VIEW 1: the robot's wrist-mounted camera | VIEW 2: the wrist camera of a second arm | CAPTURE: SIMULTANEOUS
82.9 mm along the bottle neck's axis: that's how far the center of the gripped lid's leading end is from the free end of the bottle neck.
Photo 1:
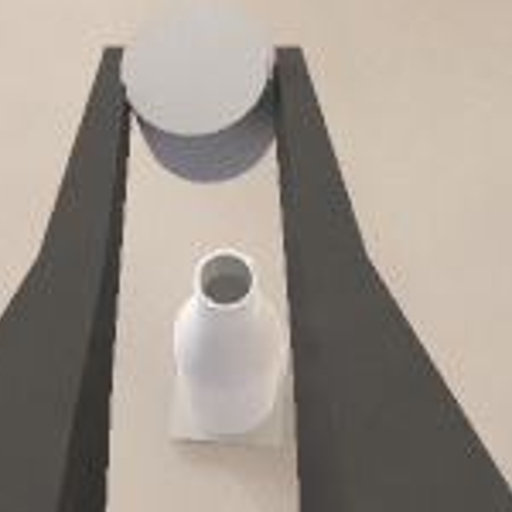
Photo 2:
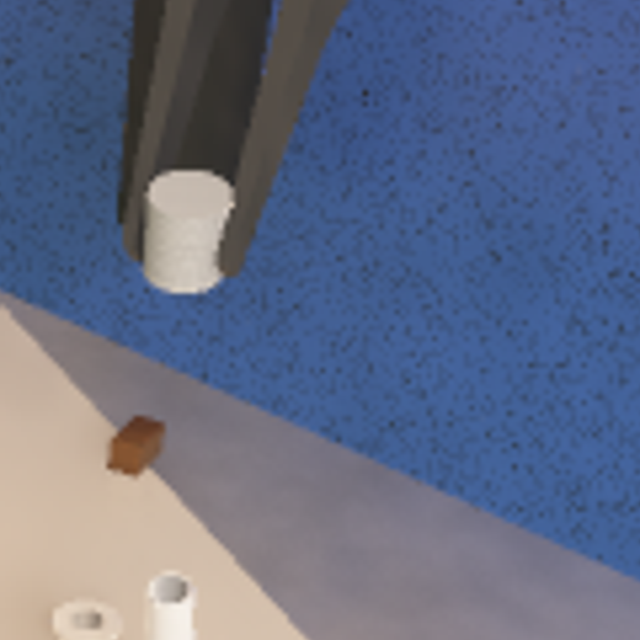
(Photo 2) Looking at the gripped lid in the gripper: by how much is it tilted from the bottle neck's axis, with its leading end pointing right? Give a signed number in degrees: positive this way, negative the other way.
-5
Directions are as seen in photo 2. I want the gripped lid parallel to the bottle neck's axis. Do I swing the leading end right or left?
right
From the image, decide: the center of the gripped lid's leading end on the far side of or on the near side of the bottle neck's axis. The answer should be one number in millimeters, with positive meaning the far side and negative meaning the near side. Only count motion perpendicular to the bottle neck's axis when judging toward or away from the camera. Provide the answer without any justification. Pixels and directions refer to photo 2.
4.3
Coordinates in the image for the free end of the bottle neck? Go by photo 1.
x=225, y=279
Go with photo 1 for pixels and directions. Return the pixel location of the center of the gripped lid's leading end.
x=210, y=120
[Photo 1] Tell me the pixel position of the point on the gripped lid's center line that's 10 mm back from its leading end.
x=200, y=86
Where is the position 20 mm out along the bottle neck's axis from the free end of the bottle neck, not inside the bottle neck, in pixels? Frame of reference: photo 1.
x=224, y=244
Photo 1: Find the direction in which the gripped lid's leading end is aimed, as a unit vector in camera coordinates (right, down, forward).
[0.11, 0.39, 0.92]
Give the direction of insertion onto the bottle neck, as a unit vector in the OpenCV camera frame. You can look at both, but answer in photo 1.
[0.03, 0.41, 0.91]
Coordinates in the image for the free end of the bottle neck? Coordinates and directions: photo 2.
x=170, y=589
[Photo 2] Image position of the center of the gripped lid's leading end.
x=182, y=269
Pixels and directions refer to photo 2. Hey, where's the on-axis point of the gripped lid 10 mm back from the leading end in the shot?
x=187, y=221
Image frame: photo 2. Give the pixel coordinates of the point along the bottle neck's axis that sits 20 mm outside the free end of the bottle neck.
x=169, y=528
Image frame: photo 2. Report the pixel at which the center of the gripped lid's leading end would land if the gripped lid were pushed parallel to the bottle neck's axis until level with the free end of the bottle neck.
x=181, y=576
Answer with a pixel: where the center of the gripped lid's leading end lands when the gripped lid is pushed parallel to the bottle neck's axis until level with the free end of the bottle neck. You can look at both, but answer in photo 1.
x=220, y=307
